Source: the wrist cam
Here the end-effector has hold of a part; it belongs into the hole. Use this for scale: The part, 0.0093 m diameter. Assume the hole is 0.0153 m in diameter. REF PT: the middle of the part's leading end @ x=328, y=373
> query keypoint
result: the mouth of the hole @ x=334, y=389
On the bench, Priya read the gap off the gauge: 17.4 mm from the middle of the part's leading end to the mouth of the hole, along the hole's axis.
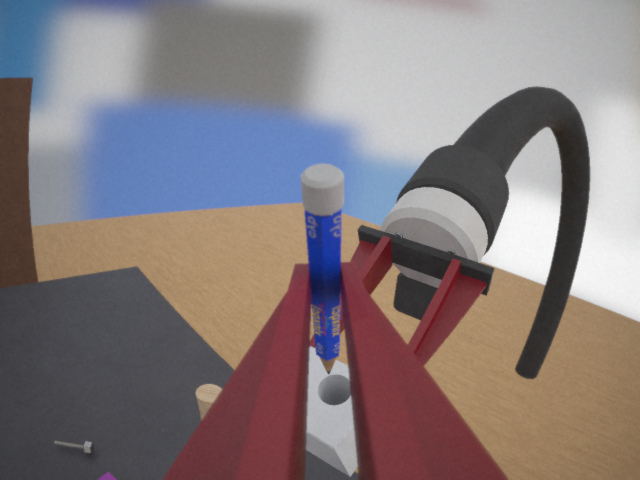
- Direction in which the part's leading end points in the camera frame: [0.03, 0.74, 0.67]
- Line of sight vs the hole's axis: 25 degrees
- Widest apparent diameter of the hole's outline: 35 px
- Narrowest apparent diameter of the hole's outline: 30 px
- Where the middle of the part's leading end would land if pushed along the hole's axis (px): x=334, y=390
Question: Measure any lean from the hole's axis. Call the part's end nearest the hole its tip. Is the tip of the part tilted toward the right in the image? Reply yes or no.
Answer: no
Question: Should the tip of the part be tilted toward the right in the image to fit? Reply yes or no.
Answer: yes
